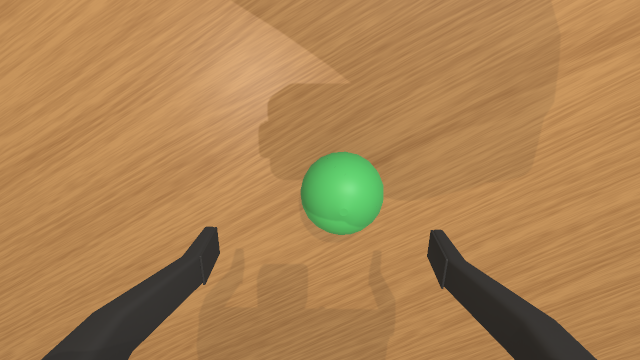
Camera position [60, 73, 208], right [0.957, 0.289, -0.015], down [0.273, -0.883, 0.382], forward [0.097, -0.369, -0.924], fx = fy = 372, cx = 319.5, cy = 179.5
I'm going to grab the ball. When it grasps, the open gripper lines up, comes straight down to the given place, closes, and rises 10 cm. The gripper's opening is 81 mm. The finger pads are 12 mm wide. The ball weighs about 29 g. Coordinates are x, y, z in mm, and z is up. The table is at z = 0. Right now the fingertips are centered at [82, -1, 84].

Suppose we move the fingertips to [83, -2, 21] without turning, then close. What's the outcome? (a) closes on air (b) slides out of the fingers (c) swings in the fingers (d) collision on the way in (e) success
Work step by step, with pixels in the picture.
Open fingertips: [252, 181] and [400, 183]
Their height above the table: 21 mm
Way in: clear.
The fingers overlap it by 24 mm from their tips.
Width at the pads: 44 mm
Once gripped, the pads press on it head-on.
Weight: about 29 g
Center of mass: [341, 193], 6 mm horizontally from the middle of where it's gripped
The pads can hold that.
Answer: e

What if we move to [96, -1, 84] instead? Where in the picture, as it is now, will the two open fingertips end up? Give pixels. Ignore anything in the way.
[256, 249] and [464, 252]

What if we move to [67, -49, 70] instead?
[176, 300] and [350, 303]
